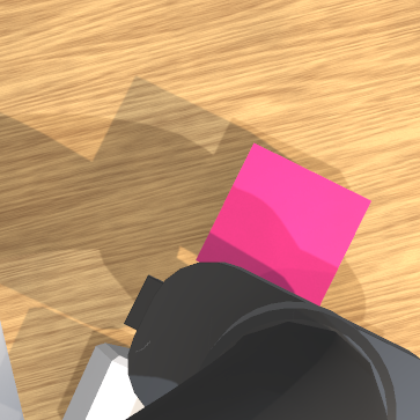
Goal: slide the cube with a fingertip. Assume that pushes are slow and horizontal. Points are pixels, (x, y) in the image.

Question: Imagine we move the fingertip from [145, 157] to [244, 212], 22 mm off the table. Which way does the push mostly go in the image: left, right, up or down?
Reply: right

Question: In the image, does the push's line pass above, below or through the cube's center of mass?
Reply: Through it

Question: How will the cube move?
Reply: It slides along with almost no turn.
